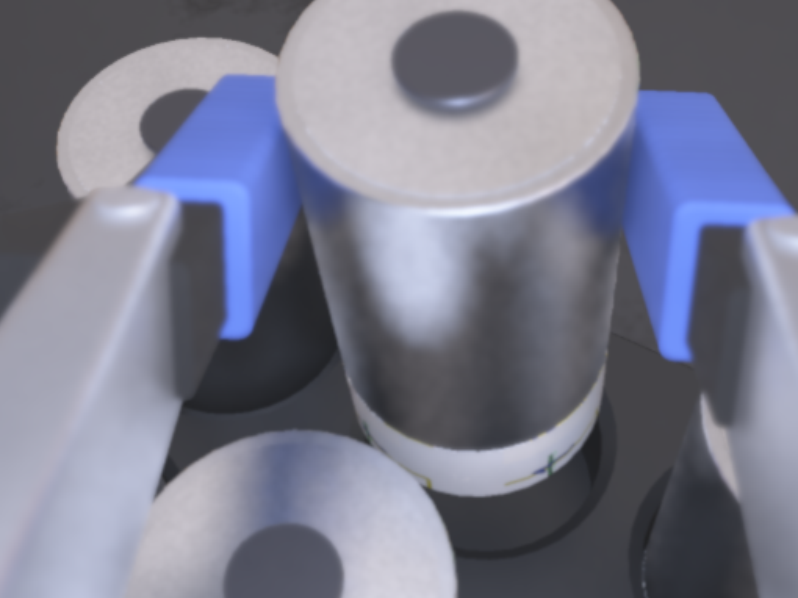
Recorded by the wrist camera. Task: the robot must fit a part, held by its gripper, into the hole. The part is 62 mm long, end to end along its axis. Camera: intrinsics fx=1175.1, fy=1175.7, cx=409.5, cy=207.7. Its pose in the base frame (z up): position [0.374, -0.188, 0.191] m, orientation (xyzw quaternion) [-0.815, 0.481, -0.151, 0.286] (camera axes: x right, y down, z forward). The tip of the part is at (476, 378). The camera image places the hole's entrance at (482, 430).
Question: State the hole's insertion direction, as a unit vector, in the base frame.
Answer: [0.00, 0.00, -1.00]
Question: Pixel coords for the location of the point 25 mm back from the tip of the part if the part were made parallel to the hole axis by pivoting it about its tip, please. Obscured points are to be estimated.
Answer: (479, 271)
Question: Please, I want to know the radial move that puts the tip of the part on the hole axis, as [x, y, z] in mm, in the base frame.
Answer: [1.2, -0.7, 0.0]
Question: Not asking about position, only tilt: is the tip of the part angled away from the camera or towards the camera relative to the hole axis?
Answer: away
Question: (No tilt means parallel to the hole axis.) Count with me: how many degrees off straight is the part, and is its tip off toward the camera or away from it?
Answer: 2 degrees, away from the camera.
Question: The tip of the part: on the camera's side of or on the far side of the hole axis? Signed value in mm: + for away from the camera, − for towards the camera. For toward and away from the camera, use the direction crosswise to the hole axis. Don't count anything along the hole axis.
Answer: -0.8
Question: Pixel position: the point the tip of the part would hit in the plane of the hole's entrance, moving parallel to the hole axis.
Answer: (474, 434)
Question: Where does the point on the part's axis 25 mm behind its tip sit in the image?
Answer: (469, 277)
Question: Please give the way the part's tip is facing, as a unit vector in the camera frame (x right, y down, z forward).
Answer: [0.08, 0.58, 0.81]
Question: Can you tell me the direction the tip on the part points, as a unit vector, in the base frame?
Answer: [0.05, -0.03, -1.00]
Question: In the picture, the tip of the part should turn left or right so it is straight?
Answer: left
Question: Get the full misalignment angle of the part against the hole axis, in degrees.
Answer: 3
